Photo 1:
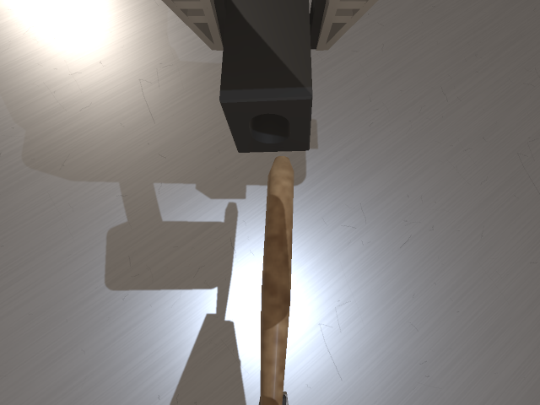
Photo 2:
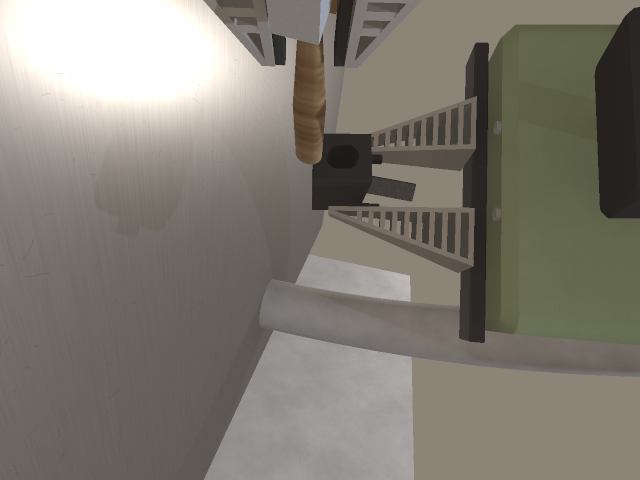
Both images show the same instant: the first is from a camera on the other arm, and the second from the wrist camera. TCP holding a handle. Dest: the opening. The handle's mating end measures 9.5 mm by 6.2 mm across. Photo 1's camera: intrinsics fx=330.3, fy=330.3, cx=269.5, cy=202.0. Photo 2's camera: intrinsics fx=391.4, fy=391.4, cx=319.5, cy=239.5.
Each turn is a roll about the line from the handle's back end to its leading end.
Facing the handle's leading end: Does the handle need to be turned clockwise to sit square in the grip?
Yes

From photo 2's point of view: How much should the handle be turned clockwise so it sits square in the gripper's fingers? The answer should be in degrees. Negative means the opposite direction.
-14.6

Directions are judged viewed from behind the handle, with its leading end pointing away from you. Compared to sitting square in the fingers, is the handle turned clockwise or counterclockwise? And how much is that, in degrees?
14.6 degrees clockwise

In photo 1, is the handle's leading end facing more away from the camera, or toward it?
Away

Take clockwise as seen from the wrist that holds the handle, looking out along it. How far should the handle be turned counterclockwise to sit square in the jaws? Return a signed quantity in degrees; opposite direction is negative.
14.6
